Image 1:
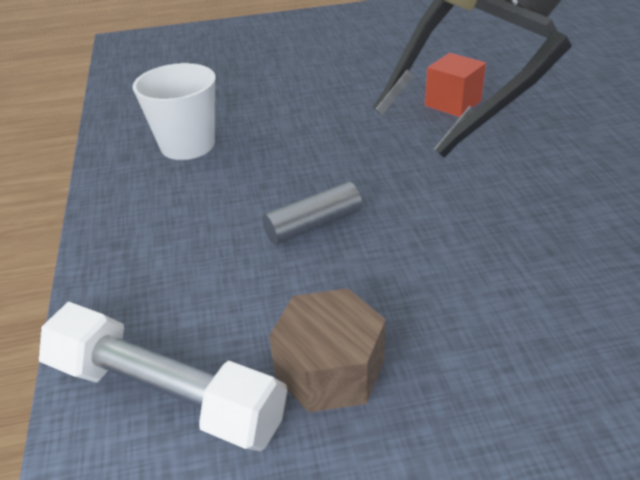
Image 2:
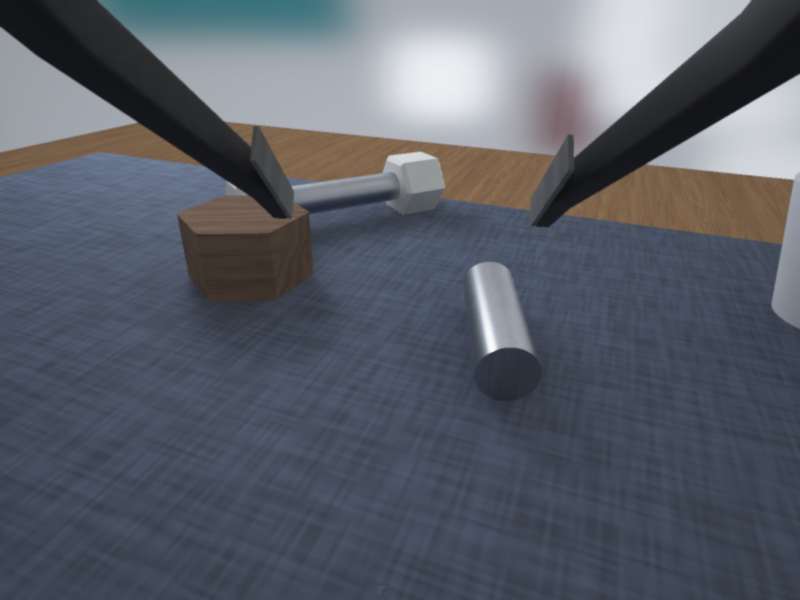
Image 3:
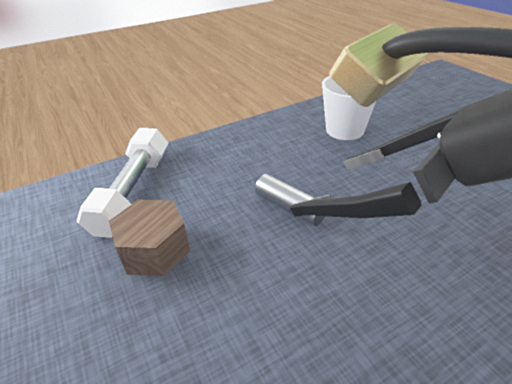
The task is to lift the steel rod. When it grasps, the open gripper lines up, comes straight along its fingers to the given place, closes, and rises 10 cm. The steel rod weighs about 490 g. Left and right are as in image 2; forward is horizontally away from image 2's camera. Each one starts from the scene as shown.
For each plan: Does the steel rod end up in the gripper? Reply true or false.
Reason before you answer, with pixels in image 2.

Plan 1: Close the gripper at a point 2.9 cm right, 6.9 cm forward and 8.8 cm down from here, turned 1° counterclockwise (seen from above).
Open fingertips: (384, 324) and (533, 328)
Their height above the table: 1.2 cm
Way in: clear.
The fingers overlap it by 3.4 cm from their tips.
Width at the pads: 2.9 cm
Once gripped, the pads press on it head-on.
Weight: about 490 g
Center of mass: (496, 323)
The pads can hold that.
Answer: true

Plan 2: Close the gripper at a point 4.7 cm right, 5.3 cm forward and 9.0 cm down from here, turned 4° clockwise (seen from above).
Open fingertips: (419, 341) and (577, 352)
Their height above the table: 1.0 cm
Way in: clear.
The fingers overlap it by 3.5 cm from their tips.
Width at the pads: 3.0 cm
Once gripped, the pads press on it head-on.
Weight: about 490 g
Center of mass: (496, 323)
The pads can hold that.
Answer: true

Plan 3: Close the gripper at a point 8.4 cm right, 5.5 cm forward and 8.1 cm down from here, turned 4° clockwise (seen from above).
Open fingertips: (491, 325) and (652, 336)
Their height above the table: 1.9 cm
Way in: a finger hits the steel rod at (495, 328).
Answer: false

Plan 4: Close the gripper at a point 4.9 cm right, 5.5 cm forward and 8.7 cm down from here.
Open fingertips: (422, 336) and (578, 342)
Their height above the table: 1.3 cm
Way in: clear.
The fingers overlap it by 3.2 cm from their tips.
Width at the pads: 2.9 cm
Once gripped, the pads press on it head-on.
Weight: about 490 g
Center of mass: (496, 323)
The pads can hold that.
Answer: true

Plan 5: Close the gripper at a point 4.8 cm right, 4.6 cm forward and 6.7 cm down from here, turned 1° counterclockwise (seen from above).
Open fingertips: (422, 313) and (590, 317)
Their height above the table: 3.3 cm
Way in: clear.
The fingers overlap it by 0.1 cm from their tips.
They meet a corner or a slope.
That's too steep for friction to hold.
Answer: false

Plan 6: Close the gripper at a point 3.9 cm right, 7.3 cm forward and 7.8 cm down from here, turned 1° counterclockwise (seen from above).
Open fingertips: (402, 304) and (552, 308)
Their height above the table: 2.2 cm
Way in: clear.
The fingers overlap it by 1.7 cm from their tips.
Width at the pads: 2.8 cm
Once gripped, the pads press on it about 15° from head-on.
Weight: about 490 g
Center of mass: (496, 323)
The pads can hold that.
Answer: true

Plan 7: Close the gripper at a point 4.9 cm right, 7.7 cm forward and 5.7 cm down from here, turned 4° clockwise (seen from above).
Open fingertips: (423, 261) and (578, 271)
Their height above the table: 4.3 cm
Way in: clear.
Between the pads: nothing. They close 1.3 cm to the side of it.
Answer: false

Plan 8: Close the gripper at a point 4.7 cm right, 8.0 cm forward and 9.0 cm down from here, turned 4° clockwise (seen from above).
Open fingertips: (418, 314) and (563, 324)
Their height above the table: 1.0 cm
Way in: clear.
The fingers overlap it by 3.6 cm from their tips.
Width at the pads: 3.0 cm
Once gripped, the pads press on it about 5° from head-on.
Weight: about 490 g
Center of mass: (496, 323)
The pads can hold that.
Answer: true
